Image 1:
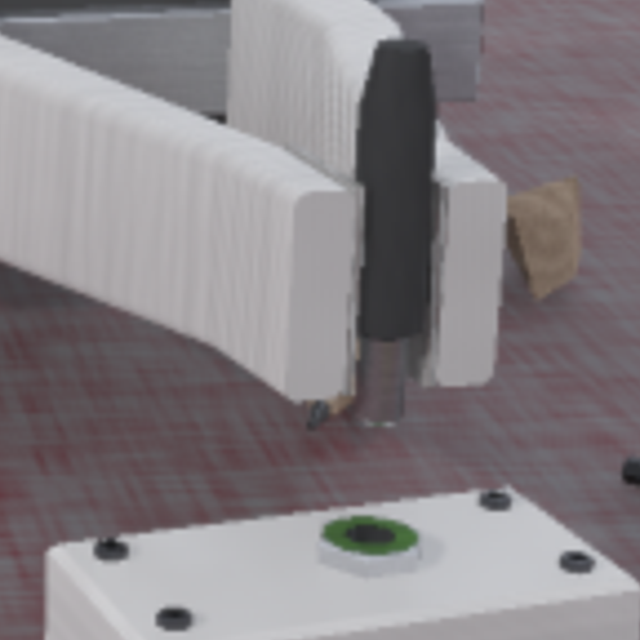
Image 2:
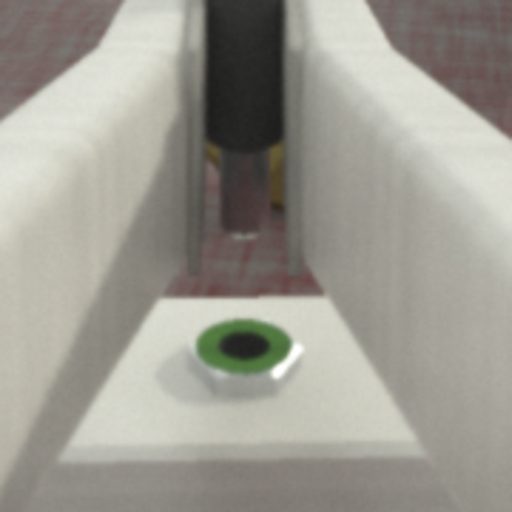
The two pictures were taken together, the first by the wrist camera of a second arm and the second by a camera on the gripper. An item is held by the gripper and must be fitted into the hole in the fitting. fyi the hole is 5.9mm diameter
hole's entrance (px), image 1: [370, 535]
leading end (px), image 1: [377, 420]
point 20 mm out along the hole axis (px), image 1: [381, 366]
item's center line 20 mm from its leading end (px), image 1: [389, 246]
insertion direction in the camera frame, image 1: [-0.03, 0.95, 0.32]
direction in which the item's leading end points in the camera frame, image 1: [-0.03, 0.95, 0.32]
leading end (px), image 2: [244, 230]
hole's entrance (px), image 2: [244, 345]
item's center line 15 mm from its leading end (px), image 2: [244, 100]
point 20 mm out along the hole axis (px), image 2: [244, 176]
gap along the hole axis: 13.7 mm
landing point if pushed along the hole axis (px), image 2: [244, 345]
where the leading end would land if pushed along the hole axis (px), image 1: [370, 535]
